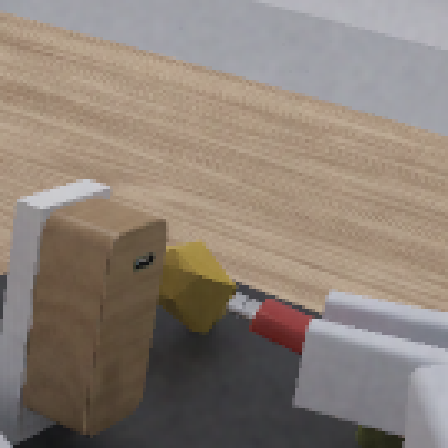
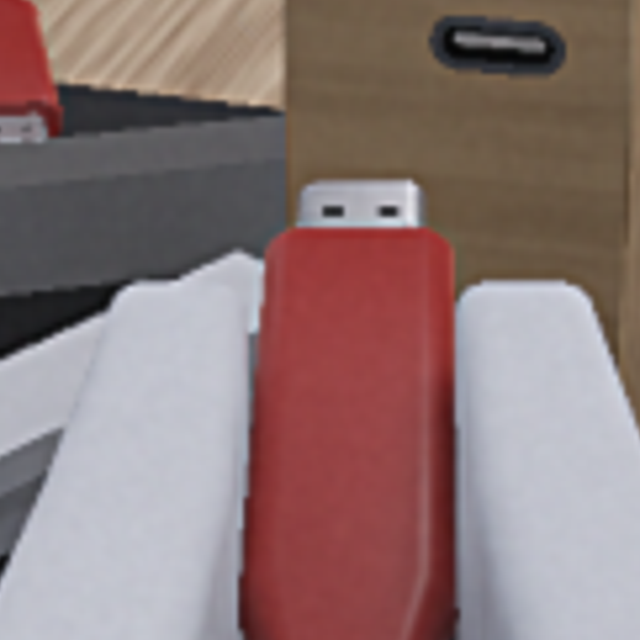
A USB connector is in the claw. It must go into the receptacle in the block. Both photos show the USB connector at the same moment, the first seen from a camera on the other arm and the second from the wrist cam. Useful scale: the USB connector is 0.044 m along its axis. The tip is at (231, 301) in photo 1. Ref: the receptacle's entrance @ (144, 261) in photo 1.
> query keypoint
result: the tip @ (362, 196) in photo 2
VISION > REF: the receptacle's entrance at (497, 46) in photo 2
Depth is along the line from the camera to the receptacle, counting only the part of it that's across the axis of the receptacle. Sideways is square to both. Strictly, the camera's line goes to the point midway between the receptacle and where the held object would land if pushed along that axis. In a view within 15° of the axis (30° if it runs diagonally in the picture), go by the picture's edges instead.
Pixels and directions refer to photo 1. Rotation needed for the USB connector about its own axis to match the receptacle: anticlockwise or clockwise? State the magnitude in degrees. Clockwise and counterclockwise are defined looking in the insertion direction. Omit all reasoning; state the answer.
0°
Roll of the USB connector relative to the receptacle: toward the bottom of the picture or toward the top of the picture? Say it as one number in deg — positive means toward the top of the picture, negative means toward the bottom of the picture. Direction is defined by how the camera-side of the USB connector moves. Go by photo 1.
0
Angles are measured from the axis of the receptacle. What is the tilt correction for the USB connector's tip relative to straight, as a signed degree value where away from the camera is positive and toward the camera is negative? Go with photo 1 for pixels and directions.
+15°
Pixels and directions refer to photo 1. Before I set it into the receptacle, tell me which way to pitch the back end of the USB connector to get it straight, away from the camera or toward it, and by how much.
Toward the camera by 15°
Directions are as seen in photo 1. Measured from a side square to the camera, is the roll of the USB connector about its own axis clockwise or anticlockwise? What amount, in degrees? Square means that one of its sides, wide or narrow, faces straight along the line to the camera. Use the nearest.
Hard to tell from this view: somewhere between 18° anticlockwise and 62° anticlockwise. I'd look again from closer, or from another side.
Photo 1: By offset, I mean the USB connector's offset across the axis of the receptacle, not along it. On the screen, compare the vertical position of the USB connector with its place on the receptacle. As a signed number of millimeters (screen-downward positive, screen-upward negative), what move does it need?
-1.6 mm
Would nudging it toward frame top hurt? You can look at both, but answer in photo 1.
No
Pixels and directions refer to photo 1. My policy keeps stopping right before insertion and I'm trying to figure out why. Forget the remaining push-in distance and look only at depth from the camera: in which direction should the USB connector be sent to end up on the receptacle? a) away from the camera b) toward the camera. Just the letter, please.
a
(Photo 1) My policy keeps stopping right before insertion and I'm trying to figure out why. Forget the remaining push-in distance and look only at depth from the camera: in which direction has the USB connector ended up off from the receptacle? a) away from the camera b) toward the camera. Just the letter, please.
b
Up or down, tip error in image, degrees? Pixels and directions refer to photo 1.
Up 5°
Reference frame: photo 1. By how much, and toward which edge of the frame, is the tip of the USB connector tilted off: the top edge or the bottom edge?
5° toward the top edge
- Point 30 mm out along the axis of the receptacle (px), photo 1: (251, 300)
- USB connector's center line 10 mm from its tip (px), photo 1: (270, 319)
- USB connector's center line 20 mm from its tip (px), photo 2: (355, 394)
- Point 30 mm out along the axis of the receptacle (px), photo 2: (407, 220)
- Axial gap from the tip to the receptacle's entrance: 26.8 mm
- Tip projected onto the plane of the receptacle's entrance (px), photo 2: (447, 43)
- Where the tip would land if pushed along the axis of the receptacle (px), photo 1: (135, 266)
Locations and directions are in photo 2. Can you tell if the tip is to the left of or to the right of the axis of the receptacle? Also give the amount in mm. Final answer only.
3.3 mm left
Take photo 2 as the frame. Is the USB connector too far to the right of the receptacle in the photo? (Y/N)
N
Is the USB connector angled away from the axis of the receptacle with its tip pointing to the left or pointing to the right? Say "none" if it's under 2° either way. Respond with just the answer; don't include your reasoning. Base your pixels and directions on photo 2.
Left
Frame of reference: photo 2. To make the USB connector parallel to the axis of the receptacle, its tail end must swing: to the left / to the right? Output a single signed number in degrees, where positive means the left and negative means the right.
16
